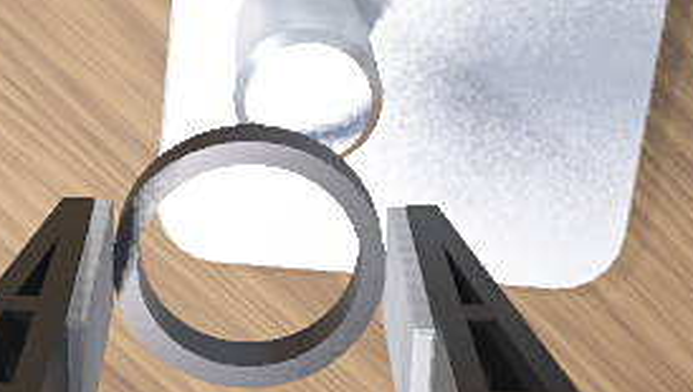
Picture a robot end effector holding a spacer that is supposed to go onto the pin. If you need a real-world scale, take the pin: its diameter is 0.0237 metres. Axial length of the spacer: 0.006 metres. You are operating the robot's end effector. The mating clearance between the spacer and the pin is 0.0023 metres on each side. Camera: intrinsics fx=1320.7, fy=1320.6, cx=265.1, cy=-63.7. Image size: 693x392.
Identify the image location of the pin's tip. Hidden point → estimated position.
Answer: [308, 103]
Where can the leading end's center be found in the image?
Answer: [249, 245]
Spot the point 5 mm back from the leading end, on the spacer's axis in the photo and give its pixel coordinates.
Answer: [249, 265]
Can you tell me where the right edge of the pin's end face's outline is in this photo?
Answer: [371, 100]
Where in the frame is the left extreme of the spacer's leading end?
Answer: [116, 252]
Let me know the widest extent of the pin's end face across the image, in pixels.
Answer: 126
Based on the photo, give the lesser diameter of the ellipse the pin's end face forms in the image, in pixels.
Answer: 116
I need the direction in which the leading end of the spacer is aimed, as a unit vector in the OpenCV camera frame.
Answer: [-0.01, -0.26, 0.96]
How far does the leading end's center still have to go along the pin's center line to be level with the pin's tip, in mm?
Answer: 37 mm
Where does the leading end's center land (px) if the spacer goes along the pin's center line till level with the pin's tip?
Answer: [249, 131]
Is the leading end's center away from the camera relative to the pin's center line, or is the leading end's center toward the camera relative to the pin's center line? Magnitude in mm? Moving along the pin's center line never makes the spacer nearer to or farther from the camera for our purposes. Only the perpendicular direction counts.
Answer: 4 mm away
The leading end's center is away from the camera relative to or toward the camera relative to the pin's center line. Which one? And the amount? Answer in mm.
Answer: 4 mm away
